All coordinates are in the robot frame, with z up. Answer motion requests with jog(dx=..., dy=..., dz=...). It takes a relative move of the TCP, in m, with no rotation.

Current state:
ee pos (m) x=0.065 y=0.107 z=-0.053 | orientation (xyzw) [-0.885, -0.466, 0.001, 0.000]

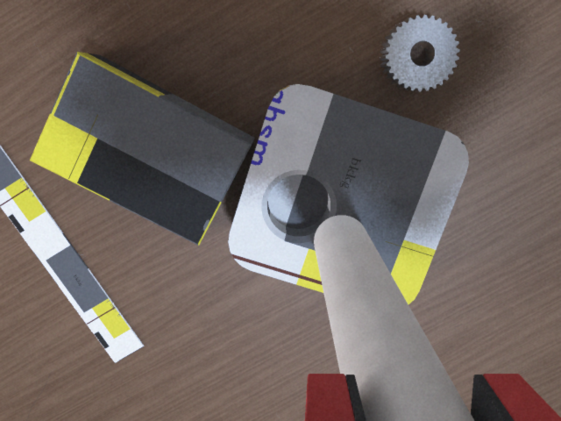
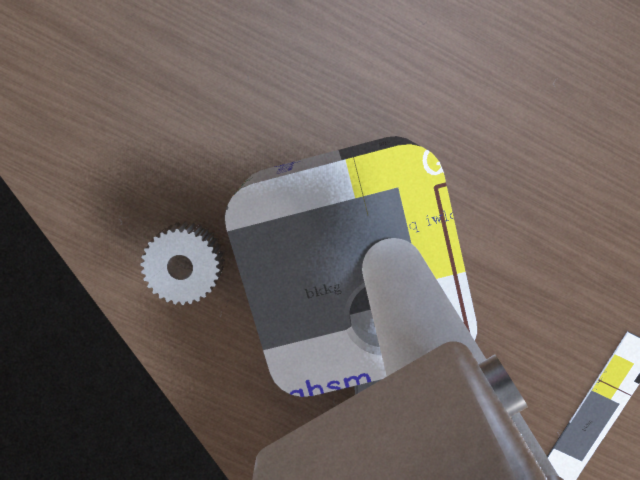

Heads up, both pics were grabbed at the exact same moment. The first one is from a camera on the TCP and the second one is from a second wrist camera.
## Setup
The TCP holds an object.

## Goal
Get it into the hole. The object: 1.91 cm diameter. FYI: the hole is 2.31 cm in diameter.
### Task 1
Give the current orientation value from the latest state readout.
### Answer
[-0.885, -0.466, 0.001, 0.000]
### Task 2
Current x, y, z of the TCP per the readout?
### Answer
x=0.065 y=0.107 z=-0.053
